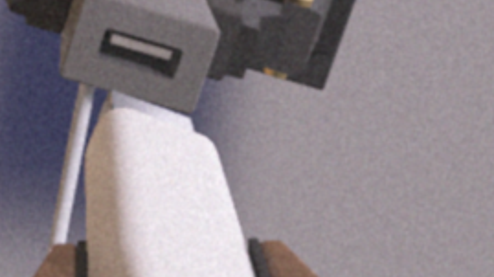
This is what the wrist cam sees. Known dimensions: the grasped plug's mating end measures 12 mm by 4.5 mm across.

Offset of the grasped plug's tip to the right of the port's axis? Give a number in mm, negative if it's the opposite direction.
-0.9
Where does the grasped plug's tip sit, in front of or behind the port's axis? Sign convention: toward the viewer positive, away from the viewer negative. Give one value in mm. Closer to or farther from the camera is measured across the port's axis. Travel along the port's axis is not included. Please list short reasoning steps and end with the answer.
Leading end at [144, 118], port at [139, 54]
Gap along the axis ≈ 21.2 mm
Pushed straight in, it lands at [136, 65]
Its miss has a component of 10.2 px away from the viewer
Scale that way ≈ 6.14 px/mm
Offset = 10.2 / 6.14 = 1.7 mm
Answer: -1.7
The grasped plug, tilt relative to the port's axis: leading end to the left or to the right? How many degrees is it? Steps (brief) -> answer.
Leading end at [144, 118]
30 mm back along its center line: [162, 227]
If it were straight, that would be at [162, 227]
The difference has a component of 0.0 px to the left
At about 9.26 px/mm, that's 0.0 / 9.26 = 0.0 mm
Its back end leans asin(0.0 / 30) = 0° that way
Answer: 0°
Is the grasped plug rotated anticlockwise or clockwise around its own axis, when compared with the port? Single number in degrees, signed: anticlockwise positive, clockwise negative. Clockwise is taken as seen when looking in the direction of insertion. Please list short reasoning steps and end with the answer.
Across its leading end, its midline runs from [103, 103] to [185, 133]
Matched to the port, that would run from [102, 106] to [186, 130]
So it's rolled about 4° clockwise
Answer: -4
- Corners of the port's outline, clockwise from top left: [105, 27], [183, 49], [173, 80], [95, 58]
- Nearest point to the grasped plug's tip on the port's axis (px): [149, 105]
